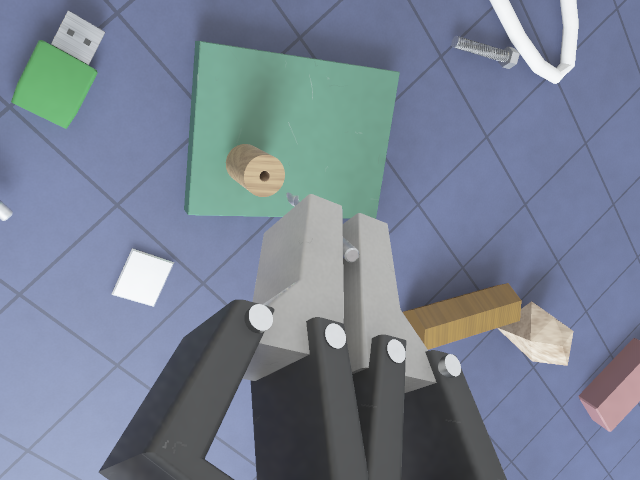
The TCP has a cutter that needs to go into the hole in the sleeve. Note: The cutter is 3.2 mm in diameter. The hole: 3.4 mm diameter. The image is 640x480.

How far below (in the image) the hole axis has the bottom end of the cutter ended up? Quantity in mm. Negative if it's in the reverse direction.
-0.9
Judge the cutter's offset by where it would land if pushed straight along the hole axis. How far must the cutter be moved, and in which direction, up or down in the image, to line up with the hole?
0.9 mm down
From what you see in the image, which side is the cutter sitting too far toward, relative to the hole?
The left
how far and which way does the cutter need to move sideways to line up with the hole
2.6 mm right
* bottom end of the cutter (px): (290, 196)
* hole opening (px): (264, 176)
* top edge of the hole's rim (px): (264, 171)
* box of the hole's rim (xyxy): [259, 171, 269, 181]
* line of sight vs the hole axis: 21.8°
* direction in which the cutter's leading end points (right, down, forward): [-0.30, -0.31, 0.90]
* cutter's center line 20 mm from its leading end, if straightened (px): (319, 214)
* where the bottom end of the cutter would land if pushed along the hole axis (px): (257, 174)
